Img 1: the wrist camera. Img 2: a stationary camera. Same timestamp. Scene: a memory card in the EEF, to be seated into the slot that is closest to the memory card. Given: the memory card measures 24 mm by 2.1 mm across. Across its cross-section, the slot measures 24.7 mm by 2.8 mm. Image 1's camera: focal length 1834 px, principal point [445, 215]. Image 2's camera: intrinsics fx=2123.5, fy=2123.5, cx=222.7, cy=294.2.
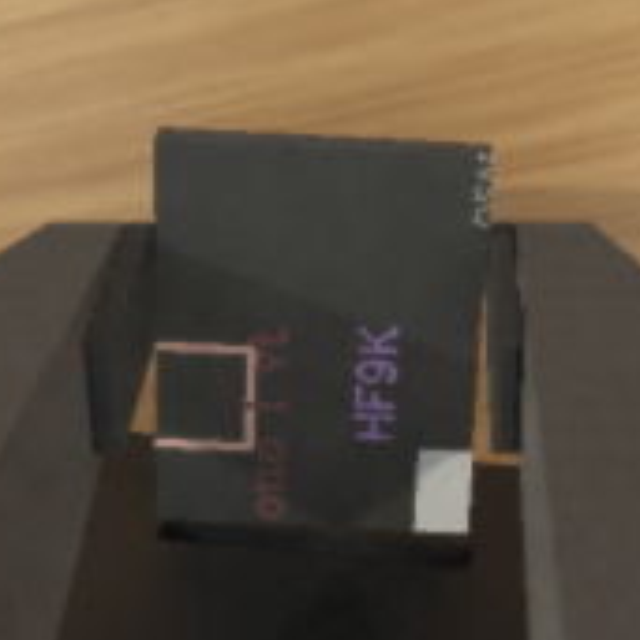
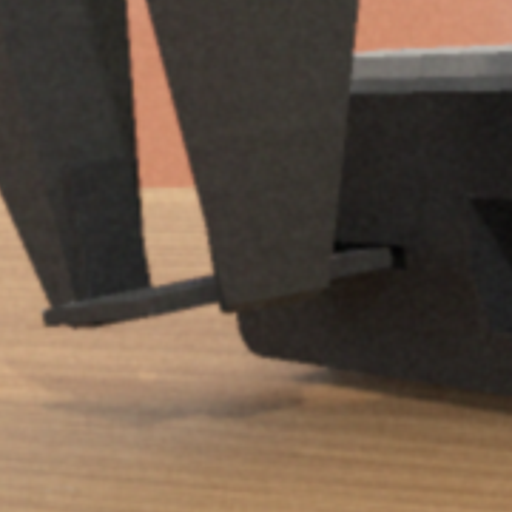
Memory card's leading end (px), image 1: [312, 520]
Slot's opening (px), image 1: [314, 543]
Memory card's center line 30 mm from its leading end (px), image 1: [324, 165]
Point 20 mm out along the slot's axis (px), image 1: [312, 315]
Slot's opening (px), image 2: [336, 252]
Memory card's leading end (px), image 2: [329, 263]
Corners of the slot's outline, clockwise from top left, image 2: [271, 235], [404, 245], [406, 270], [273, 258]
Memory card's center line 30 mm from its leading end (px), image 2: [109, 310]
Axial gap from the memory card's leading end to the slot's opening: 0.0014 m
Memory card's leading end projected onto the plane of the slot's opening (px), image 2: [338, 261]
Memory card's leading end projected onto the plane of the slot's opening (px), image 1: [313, 535]

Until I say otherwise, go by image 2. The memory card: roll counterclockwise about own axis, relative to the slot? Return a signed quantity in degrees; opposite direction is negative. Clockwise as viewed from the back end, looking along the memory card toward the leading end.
8

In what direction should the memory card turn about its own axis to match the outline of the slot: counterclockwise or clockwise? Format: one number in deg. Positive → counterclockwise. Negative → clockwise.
-8

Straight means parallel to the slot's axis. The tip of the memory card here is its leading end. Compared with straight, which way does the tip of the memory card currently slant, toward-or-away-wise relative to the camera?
Toward the camera

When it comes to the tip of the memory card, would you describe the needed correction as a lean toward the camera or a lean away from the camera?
Away

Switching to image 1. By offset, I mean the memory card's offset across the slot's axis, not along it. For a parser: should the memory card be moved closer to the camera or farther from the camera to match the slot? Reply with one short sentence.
It should be moved closer to the camera.
